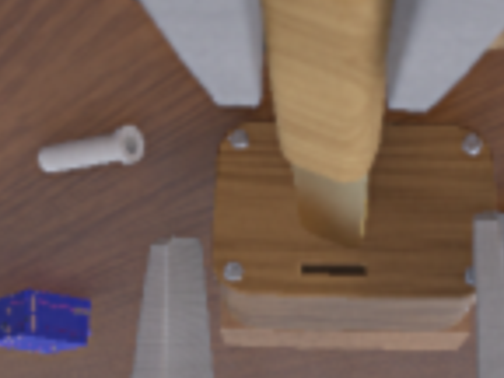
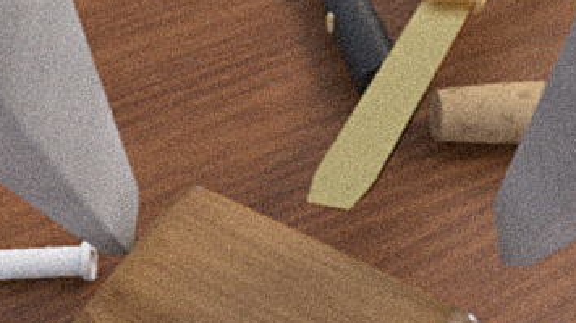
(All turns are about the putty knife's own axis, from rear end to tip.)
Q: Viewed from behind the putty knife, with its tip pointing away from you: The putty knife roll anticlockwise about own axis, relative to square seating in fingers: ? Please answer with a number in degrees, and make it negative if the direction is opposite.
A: -21.2
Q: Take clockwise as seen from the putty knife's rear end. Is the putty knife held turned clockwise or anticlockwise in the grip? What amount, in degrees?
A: Clockwise, 21.2°
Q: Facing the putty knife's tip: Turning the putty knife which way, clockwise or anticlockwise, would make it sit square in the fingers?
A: Clockwise
